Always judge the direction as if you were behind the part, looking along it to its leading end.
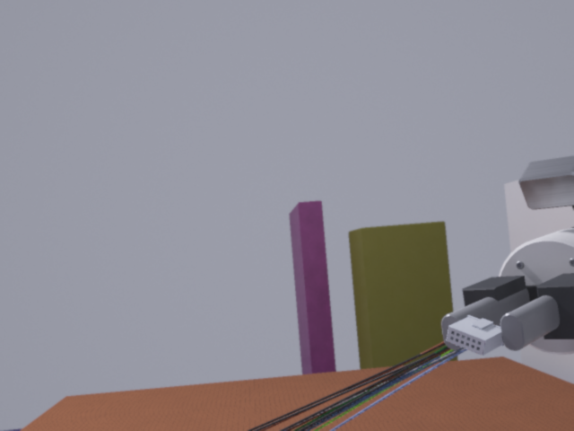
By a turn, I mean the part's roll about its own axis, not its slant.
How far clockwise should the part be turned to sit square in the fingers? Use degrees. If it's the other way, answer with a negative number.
20
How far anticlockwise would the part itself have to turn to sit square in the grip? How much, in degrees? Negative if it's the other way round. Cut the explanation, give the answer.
-20
